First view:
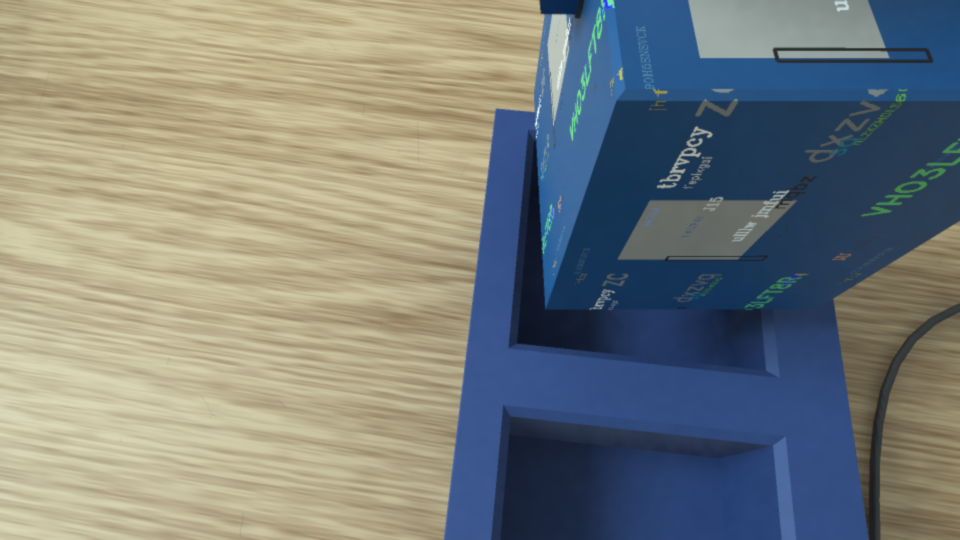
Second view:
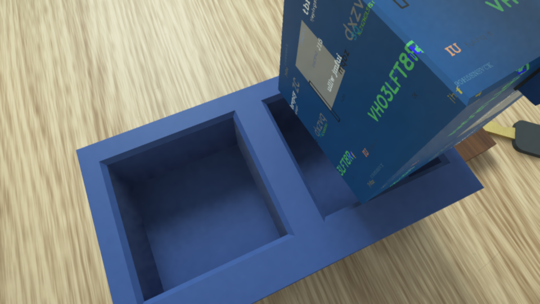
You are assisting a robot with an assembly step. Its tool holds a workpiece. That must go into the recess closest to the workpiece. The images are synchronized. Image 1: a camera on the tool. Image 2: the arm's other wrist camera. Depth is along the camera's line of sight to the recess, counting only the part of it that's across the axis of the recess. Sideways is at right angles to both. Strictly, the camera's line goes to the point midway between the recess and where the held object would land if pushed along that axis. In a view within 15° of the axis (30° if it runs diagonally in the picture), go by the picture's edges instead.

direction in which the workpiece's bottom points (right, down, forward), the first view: [-0.01, 0.40, 0.92]
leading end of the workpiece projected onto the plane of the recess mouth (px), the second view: (364, 127)
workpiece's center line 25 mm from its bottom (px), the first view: (700, 127)
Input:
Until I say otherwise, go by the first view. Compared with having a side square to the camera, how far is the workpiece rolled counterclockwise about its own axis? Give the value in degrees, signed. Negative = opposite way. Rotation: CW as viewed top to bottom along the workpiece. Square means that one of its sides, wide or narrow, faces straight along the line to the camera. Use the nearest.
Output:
32.4
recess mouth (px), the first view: (642, 242)
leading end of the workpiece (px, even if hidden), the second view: (373, 111)
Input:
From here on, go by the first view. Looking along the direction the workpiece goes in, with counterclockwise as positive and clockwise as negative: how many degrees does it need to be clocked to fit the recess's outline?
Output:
-6.5°
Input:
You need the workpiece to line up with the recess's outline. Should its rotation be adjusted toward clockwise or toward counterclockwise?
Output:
It should be adjusted toward clockwise.
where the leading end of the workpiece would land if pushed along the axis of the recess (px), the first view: (645, 221)
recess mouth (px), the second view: (352, 130)
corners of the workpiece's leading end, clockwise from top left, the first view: (536, 97), (757, 98), (809, 306), (548, 307)
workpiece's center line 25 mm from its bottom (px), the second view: (396, 73)
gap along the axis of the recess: 14 mm
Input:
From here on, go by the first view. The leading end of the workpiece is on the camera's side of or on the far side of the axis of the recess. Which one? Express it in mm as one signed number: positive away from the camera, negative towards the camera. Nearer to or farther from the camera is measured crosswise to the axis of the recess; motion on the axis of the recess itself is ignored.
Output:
6
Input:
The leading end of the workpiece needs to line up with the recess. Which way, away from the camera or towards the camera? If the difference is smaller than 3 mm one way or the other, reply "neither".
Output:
towards
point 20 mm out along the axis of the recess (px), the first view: (667, 202)
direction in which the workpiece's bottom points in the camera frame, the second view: [-0.02, 0.41, 0.91]
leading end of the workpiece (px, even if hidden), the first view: (662, 193)
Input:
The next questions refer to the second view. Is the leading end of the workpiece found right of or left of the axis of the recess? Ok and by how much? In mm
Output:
4 mm right
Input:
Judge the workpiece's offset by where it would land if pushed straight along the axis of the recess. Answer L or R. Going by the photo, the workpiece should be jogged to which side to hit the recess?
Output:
L
